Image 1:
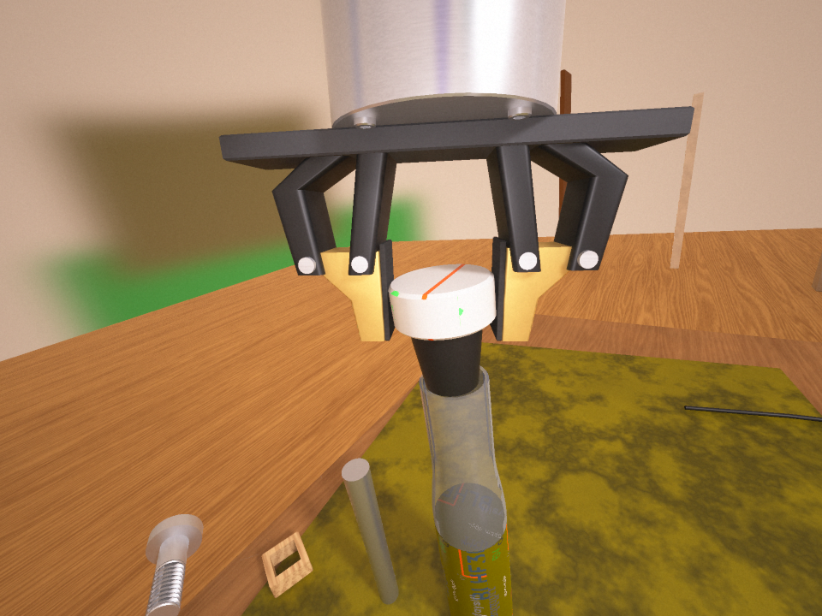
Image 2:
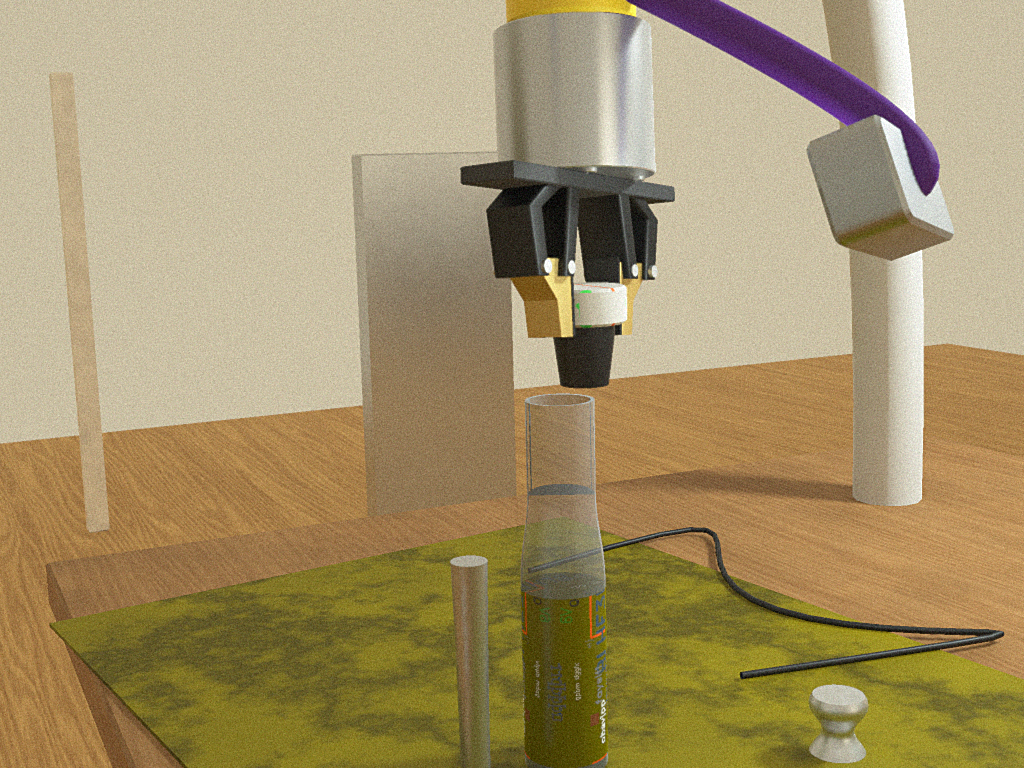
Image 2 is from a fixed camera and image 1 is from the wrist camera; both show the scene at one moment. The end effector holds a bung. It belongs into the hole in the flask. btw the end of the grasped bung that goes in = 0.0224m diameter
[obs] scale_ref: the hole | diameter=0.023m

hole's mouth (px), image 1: (453, 378)
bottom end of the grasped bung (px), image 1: (451, 380)
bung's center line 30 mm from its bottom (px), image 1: (441, 296)
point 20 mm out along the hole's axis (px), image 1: (447, 330)
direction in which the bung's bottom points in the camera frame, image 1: [0.15, 0.92, 0.35]
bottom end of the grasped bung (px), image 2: (584, 384)
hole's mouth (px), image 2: (559, 399)
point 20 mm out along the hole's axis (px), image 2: (558, 346)
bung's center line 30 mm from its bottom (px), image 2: (583, 302)
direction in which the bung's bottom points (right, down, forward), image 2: [0.03, 0.98, 0.17]
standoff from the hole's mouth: 7 mm
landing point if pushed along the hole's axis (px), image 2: (584, 402)
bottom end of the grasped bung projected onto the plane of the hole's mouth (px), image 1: (453, 396)
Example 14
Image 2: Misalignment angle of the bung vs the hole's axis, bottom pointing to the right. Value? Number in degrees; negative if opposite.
0
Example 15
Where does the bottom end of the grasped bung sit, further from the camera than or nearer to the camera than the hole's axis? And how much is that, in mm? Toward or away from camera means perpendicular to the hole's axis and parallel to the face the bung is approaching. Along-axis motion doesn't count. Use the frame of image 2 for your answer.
nearer, 6 mm
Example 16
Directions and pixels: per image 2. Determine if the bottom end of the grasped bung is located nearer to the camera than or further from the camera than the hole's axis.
nearer
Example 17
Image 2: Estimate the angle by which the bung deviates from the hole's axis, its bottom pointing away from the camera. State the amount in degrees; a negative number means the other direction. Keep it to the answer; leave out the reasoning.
0
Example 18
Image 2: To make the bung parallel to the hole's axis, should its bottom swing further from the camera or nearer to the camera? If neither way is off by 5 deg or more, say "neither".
neither
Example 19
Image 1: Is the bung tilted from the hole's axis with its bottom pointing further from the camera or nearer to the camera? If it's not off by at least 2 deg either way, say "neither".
neither
